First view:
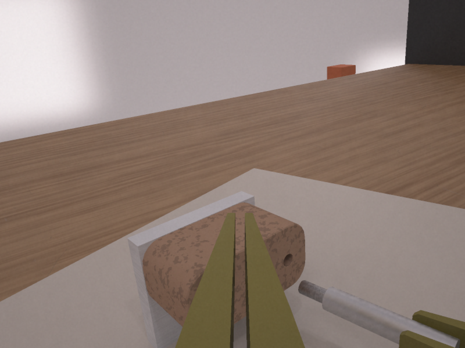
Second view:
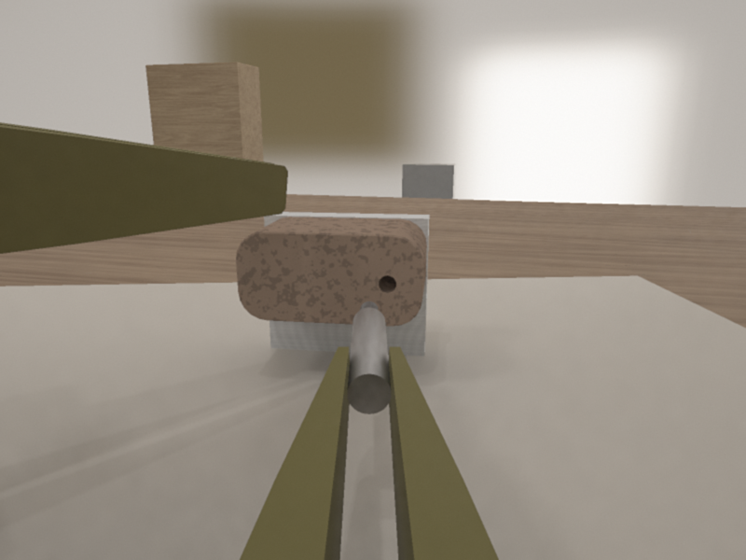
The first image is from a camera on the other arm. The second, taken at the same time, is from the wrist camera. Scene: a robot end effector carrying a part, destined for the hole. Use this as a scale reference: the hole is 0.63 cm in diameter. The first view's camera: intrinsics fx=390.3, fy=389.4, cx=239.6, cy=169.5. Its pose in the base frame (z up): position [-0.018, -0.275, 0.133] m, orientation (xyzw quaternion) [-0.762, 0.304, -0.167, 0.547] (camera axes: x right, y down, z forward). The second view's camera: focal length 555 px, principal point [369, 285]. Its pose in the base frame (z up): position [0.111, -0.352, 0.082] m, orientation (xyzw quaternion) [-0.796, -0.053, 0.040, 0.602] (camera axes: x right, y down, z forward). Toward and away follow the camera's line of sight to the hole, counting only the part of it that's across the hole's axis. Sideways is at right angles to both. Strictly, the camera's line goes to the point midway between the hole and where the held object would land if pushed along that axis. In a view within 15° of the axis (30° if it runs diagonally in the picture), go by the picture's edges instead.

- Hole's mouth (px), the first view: [288, 260]
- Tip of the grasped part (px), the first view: [302, 286]
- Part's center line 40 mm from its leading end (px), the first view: [393, 326]
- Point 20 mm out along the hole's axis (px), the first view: [323, 278]
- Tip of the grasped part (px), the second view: [369, 309]
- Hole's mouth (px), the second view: [387, 284]
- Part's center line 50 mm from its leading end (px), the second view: [369, 374]
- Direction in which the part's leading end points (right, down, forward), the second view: [0.00, -0.27, 0.96]
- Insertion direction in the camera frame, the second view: [0.13, -0.27, 0.95]
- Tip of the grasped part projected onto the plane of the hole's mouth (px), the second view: [373, 298]
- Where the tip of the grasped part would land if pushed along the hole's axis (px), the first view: [281, 274]
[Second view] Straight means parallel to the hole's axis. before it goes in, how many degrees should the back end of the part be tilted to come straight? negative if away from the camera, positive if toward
-3°
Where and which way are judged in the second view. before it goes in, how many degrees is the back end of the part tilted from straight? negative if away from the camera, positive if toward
+3°
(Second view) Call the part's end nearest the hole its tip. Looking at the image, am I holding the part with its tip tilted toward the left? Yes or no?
Yes
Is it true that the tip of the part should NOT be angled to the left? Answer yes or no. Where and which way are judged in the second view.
yes
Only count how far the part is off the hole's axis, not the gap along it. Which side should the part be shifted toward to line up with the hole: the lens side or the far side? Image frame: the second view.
the lens side
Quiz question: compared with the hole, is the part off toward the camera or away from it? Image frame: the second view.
Away from it
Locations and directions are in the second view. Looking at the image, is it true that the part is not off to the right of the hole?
Yes
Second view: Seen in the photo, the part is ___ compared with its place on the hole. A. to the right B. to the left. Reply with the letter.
B
